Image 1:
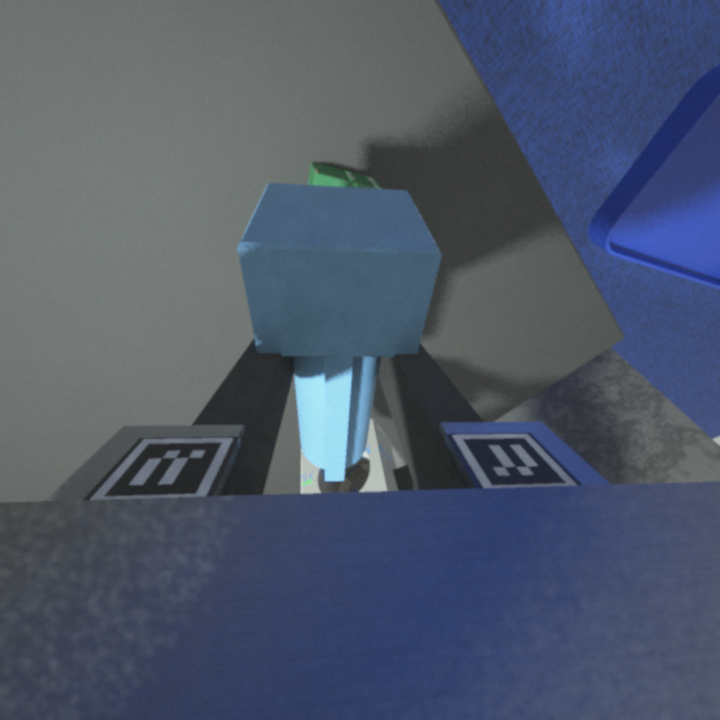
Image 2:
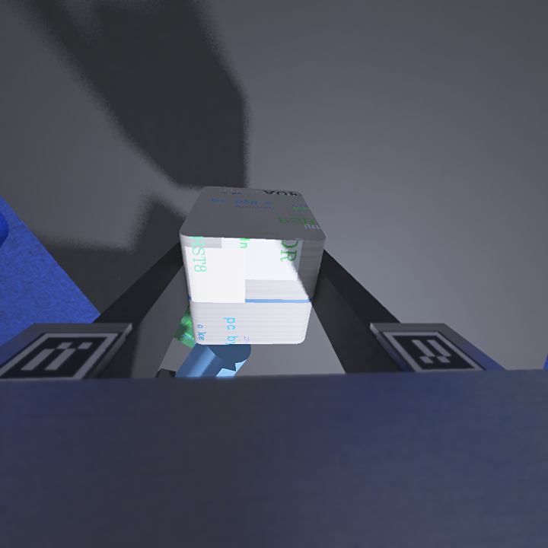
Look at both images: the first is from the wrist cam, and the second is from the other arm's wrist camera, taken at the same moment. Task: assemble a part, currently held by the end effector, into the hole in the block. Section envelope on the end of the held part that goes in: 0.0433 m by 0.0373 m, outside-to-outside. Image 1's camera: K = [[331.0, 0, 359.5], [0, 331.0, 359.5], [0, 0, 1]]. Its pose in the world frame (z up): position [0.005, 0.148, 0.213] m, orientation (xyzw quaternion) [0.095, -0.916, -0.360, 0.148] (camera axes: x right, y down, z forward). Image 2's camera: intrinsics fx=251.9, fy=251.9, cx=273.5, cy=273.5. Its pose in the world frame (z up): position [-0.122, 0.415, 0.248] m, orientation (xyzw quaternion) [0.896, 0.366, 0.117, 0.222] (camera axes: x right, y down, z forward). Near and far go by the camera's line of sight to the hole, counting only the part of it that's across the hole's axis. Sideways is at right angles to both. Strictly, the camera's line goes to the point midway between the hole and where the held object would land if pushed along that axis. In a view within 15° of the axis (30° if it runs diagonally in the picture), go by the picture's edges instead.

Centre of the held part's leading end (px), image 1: [334, 439]
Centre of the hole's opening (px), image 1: [343, 471]
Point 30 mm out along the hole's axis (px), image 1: [320, 449]
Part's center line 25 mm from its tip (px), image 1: [334, 412]
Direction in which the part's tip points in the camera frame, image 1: [-0.07, 0.73, 0.68]
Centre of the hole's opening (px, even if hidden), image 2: [246, 300]
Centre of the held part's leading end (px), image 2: [228, 340]
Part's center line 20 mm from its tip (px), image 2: [216, 357]
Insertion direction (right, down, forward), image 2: [0.08, -0.83, -0.55]
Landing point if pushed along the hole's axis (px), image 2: [227, 301]
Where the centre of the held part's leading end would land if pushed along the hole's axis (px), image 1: [360, 467]
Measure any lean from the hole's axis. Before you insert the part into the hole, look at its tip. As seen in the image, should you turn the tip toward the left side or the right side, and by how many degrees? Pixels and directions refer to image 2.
The left side, 28.6 degrees
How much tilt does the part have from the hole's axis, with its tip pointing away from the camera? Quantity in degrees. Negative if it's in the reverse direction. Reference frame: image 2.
1.1
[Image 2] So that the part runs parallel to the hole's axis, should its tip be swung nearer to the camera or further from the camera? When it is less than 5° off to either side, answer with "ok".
ok
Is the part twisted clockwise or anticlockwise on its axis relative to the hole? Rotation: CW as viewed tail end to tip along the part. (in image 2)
Clockwise
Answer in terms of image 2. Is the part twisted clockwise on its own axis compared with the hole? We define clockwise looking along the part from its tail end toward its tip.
Yes
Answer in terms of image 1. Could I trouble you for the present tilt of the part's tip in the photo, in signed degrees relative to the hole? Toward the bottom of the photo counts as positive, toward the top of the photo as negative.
+22.5°
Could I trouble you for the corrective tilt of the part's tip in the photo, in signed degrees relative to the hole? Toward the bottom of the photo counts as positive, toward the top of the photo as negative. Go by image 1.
-22.5°
